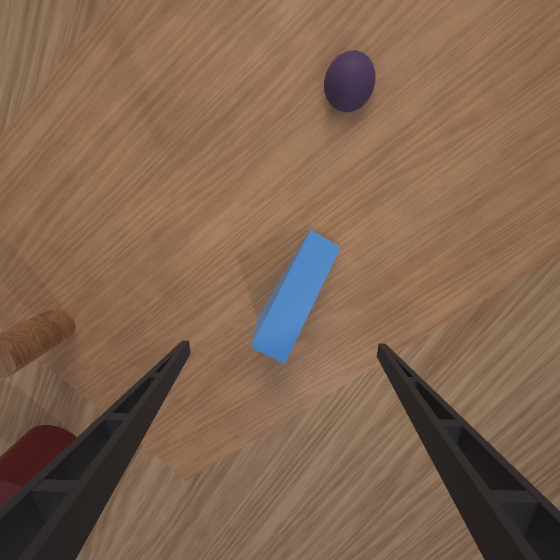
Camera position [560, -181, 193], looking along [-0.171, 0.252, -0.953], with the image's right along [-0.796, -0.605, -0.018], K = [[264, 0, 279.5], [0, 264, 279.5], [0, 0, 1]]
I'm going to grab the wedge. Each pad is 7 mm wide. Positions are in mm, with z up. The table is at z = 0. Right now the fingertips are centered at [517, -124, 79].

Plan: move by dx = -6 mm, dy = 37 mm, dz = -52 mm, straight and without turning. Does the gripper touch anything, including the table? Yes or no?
No

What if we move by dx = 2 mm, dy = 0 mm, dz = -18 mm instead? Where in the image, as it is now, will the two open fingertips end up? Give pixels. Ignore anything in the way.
[198, 327] and [364, 330]

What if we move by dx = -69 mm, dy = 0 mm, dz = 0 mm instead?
[298, 415] and [471, 419]

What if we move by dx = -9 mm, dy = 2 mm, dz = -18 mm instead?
[212, 340] and [376, 342]

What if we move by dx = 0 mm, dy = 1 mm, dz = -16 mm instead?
[198, 331] and [366, 334]

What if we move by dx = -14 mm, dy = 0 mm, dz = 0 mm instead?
[212, 361] and [397, 364]

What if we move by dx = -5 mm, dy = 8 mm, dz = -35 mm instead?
[209, 329] and [356, 331]
